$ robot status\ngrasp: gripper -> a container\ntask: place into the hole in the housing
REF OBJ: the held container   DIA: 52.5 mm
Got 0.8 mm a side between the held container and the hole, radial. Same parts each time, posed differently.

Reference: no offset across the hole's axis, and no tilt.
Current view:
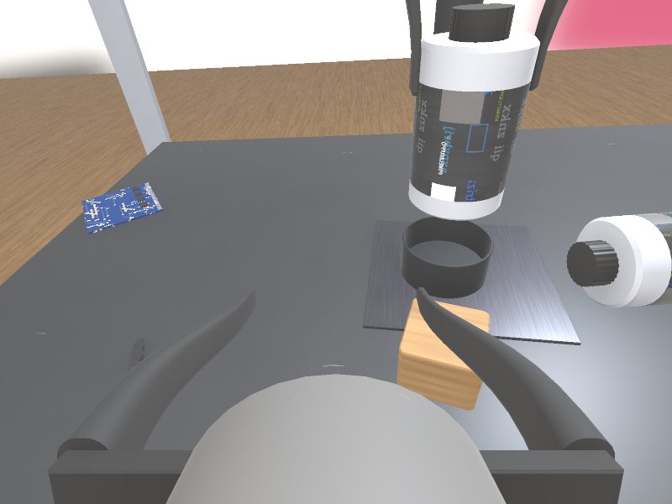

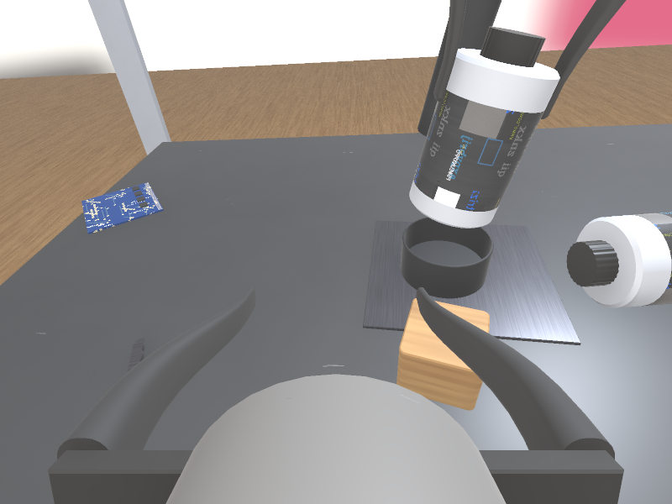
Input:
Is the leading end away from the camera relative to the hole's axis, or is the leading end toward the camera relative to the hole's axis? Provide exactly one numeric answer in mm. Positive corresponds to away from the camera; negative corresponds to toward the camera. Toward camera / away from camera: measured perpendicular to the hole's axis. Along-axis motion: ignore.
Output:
+7.2

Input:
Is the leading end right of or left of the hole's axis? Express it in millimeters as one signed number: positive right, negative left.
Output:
-1.5

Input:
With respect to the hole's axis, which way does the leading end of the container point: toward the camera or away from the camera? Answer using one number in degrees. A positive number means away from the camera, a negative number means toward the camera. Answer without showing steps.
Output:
-4

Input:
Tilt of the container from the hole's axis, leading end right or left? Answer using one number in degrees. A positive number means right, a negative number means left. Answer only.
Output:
-11

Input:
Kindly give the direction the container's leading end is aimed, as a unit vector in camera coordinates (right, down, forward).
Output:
[-0.15, 0.79, 0.60]

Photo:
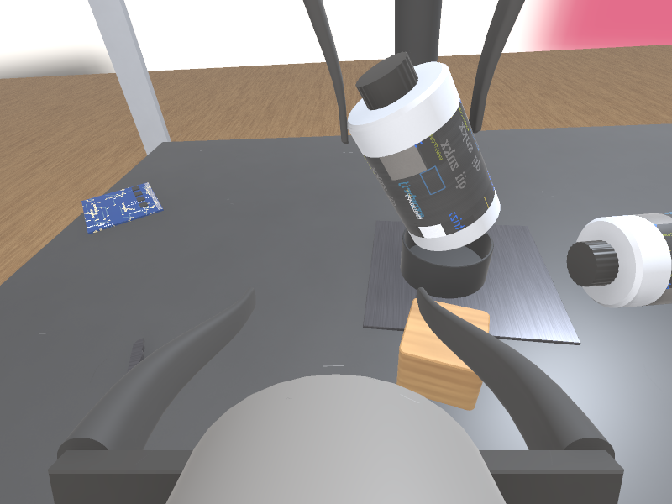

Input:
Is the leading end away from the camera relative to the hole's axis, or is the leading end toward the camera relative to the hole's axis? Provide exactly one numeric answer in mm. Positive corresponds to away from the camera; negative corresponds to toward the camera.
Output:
-9.4

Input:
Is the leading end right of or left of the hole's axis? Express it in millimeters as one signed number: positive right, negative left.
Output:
+2.6

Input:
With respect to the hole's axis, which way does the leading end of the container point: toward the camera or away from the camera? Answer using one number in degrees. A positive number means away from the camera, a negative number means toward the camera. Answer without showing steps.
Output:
+10

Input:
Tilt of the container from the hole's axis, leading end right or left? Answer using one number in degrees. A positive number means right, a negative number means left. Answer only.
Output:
+26

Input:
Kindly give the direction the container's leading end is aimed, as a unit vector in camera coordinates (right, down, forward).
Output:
[0.52, 0.67, 0.53]
